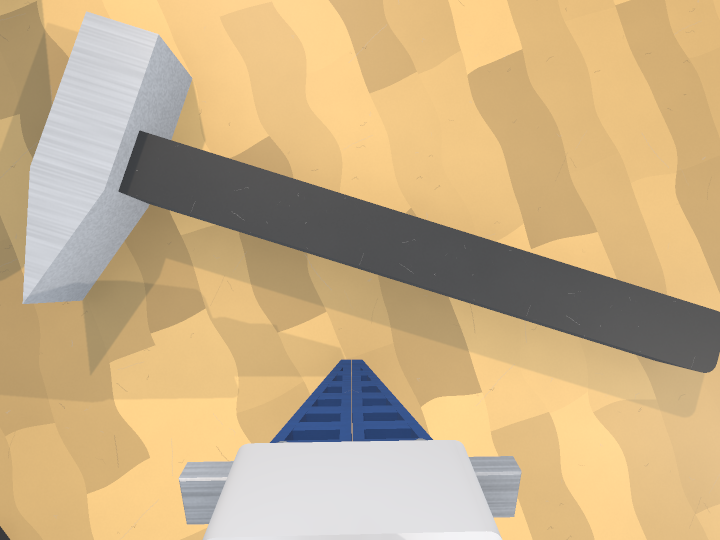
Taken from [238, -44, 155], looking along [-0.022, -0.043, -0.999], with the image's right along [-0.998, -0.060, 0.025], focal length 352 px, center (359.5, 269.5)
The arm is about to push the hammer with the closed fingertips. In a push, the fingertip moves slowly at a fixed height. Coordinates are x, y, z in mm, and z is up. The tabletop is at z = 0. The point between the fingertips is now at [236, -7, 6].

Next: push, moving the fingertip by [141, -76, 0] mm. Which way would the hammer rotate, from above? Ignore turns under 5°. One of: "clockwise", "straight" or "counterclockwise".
clockwise
